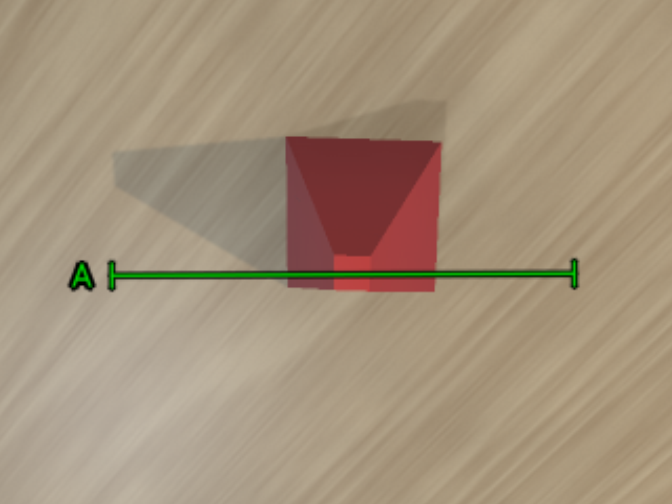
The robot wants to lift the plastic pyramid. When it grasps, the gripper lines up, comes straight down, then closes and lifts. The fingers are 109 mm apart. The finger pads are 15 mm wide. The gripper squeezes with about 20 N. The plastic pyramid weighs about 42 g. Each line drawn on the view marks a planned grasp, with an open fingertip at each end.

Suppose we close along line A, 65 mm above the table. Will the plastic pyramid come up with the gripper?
No
